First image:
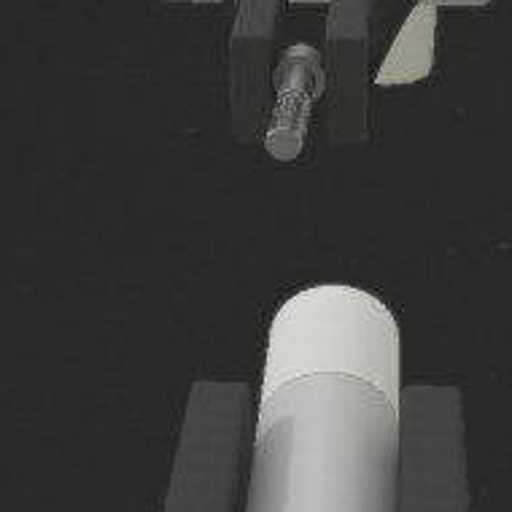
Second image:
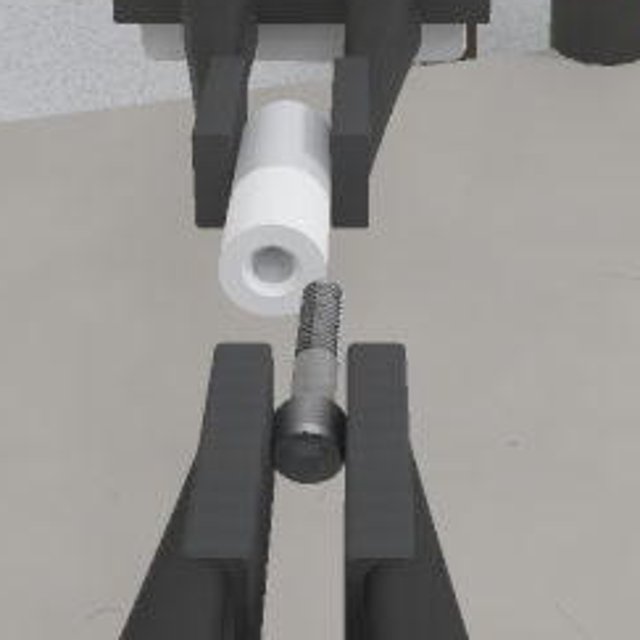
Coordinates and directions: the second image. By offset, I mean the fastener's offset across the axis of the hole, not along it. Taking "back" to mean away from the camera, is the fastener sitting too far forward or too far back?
too far forward

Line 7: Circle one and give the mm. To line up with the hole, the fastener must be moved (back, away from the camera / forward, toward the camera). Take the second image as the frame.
Back, away from the camera, 16.4 mm

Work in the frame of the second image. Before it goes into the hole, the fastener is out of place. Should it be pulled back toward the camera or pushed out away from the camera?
Pushed out

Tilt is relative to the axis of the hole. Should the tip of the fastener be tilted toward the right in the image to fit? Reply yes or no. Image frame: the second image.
no

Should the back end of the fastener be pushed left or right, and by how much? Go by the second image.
Right, 1.7°

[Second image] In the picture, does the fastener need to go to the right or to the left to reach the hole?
It needs to go to the left.

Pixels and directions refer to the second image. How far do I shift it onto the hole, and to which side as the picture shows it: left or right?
8.0 mm to the left

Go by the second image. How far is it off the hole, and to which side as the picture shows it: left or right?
8.0 mm to the right

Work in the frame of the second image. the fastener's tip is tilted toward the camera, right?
yes
